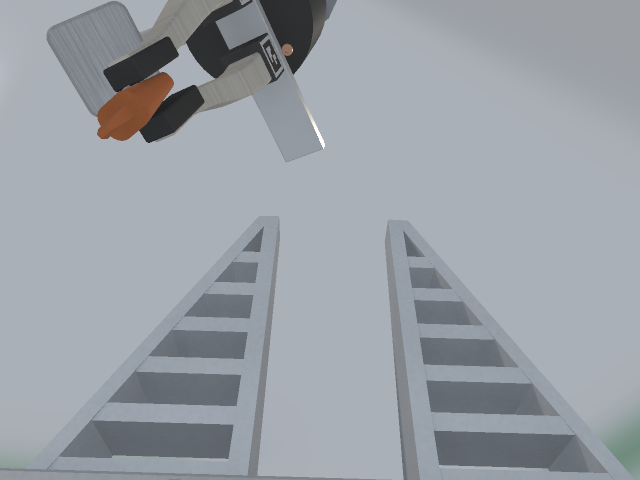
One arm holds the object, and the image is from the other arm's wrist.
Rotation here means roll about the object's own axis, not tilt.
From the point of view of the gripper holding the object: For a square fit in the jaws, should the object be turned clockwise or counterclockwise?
Counterclockwise
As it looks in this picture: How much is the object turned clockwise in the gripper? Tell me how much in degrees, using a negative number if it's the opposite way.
-13
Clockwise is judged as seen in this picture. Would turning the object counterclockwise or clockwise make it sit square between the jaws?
Clockwise
